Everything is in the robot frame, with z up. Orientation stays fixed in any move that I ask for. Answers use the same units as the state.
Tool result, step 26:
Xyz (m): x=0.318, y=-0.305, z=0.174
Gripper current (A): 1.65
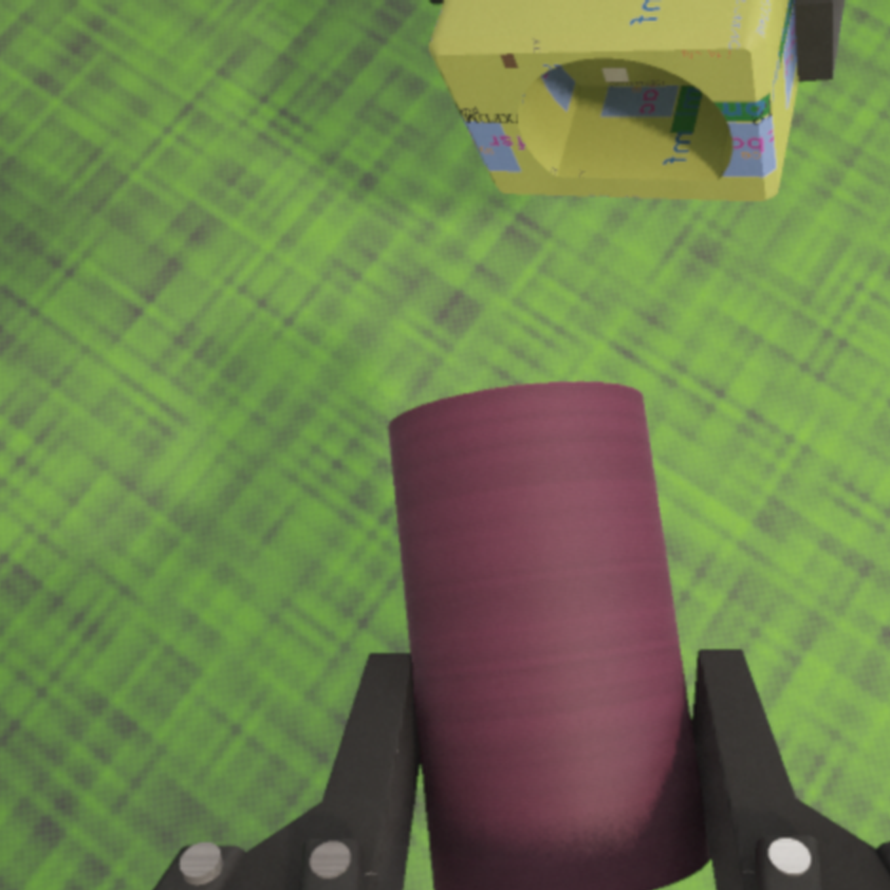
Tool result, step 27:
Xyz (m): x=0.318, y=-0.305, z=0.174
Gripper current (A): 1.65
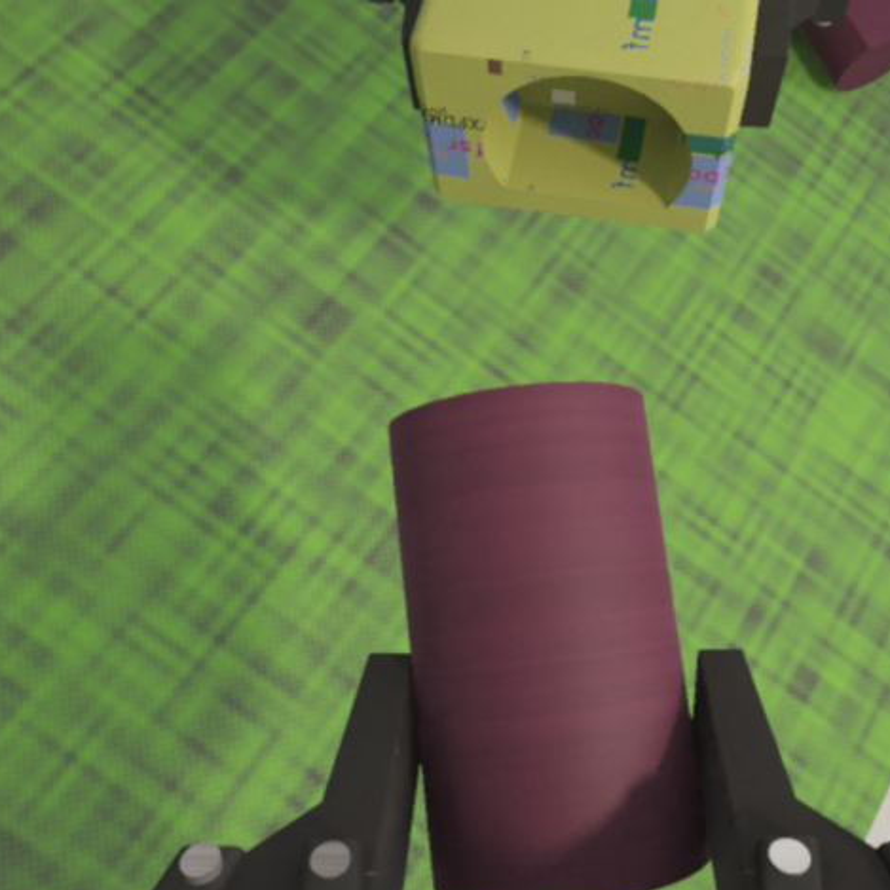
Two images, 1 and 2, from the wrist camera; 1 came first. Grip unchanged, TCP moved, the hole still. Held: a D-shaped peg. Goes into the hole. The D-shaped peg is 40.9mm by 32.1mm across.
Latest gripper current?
1.65 A

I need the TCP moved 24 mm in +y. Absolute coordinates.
x=0.318, y=-0.281, z=0.174
